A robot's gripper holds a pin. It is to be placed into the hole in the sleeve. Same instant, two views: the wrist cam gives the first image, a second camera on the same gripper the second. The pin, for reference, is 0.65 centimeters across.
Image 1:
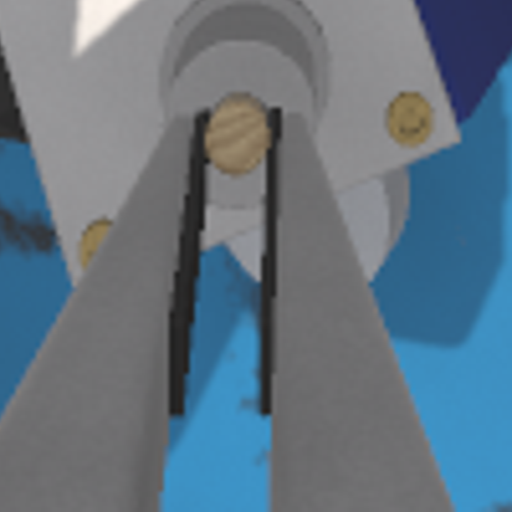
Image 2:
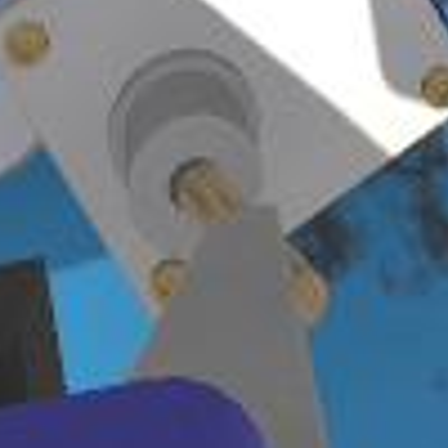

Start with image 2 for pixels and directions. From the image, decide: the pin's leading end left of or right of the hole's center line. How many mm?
0.4 mm right

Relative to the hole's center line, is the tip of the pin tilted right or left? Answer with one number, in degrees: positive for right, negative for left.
-16
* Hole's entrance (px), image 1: (239, 124)
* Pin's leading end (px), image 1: (239, 123)
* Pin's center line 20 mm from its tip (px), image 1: (238, 132)
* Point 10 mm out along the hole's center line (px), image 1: (236, 157)
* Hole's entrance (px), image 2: (195, 185)
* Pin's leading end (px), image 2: (199, 187)
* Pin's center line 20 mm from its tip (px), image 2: (259, 253)
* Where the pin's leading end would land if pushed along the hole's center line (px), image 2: (198, 184)
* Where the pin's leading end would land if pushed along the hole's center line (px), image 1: (240, 120)

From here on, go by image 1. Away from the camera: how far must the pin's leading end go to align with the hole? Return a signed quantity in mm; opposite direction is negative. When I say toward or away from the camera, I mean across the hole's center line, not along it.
+0.4
